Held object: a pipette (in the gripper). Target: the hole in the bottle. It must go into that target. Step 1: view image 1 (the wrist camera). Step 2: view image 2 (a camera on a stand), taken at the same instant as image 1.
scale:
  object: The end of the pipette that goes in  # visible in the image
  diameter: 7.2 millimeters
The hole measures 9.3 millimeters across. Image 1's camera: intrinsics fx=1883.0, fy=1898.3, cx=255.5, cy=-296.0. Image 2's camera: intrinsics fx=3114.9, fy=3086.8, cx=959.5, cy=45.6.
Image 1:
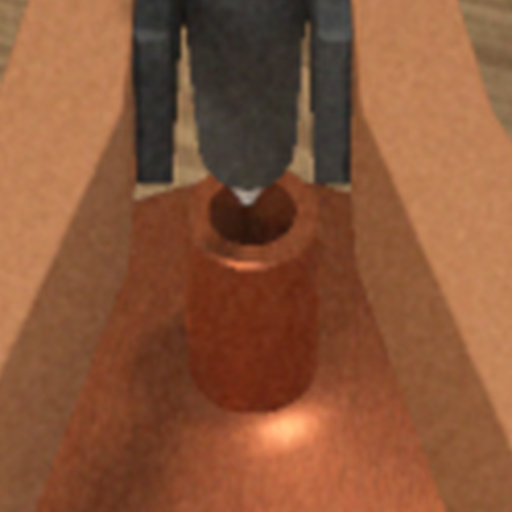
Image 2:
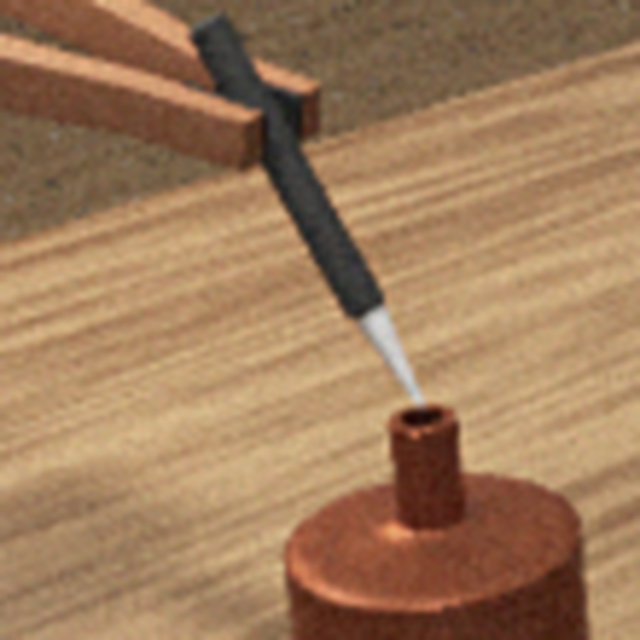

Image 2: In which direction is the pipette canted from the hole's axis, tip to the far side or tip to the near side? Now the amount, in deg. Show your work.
If it were straight, the pipette would be seen about 66° from end-on
It's seen about 86° from end-on
Its tail end leans 86 - 66 = 20° to the far side, so its tip points to the near side
So: near side, 20°
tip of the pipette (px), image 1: (248, 196)
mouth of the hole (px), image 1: (252, 211)
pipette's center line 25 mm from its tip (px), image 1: (247, 135)
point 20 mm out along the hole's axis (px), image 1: (251, 68)
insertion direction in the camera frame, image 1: [0.00, 0.84, 0.54]
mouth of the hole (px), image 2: (422, 417)
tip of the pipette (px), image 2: (421, 405)
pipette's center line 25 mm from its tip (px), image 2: (362, 301)
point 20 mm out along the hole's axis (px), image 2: (414, 330)
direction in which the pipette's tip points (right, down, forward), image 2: [0.48, 0.88, 0.05]
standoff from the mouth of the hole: 2.6 mm
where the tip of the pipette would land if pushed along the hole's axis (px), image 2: (422, 416)
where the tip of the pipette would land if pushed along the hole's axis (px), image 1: (248, 214)
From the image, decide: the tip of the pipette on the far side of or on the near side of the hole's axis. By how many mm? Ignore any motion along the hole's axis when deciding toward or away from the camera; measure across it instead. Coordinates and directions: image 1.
near side, 0.5 mm
